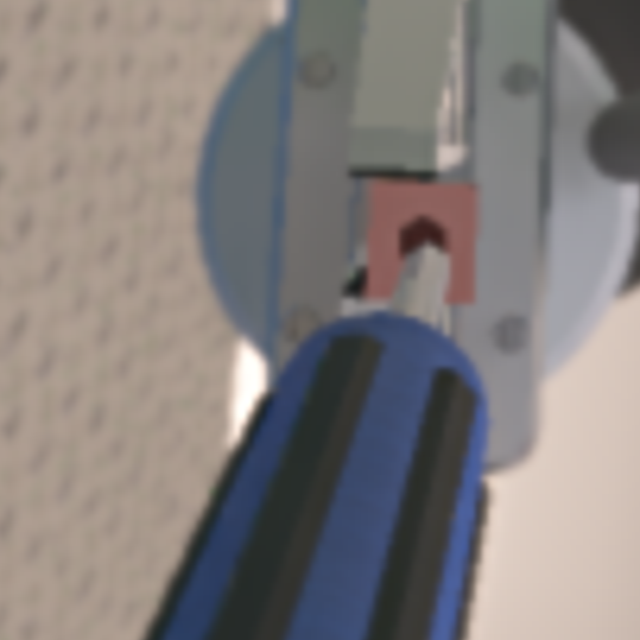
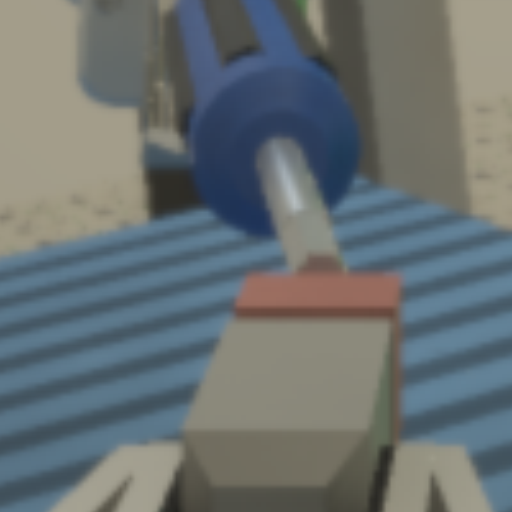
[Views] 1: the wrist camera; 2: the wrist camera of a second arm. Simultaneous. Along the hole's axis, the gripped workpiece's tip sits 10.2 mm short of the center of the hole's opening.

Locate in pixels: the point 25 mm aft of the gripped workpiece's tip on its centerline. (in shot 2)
(288, 184)
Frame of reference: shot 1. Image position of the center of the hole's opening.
(422, 242)
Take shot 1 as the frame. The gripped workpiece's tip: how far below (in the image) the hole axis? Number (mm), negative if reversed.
1.5
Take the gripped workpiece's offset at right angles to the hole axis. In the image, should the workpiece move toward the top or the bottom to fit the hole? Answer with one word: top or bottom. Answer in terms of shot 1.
top
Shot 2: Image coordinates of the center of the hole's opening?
(325, 346)
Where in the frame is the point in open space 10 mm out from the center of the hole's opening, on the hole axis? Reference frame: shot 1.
(421, 247)
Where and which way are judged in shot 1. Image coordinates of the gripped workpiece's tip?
(427, 267)
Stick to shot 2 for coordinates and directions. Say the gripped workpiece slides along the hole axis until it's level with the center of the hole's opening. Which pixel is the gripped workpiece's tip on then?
(301, 336)
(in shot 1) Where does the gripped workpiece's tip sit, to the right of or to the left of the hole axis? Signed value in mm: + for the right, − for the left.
0.6
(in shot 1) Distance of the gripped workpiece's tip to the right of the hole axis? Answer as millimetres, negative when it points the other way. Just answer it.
0.6
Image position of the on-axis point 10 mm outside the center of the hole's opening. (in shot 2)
(342, 286)
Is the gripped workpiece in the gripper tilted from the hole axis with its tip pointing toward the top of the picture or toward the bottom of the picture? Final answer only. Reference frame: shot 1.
up
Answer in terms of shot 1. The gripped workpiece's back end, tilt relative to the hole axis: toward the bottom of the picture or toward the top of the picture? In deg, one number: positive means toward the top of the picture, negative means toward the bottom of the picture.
-13
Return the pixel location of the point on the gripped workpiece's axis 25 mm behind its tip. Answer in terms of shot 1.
(396, 366)
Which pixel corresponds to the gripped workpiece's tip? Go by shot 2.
(321, 276)
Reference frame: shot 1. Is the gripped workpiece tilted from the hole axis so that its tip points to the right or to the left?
right
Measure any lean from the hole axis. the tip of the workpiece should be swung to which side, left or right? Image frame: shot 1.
left
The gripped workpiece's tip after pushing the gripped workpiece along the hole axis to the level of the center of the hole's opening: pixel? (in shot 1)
(429, 261)
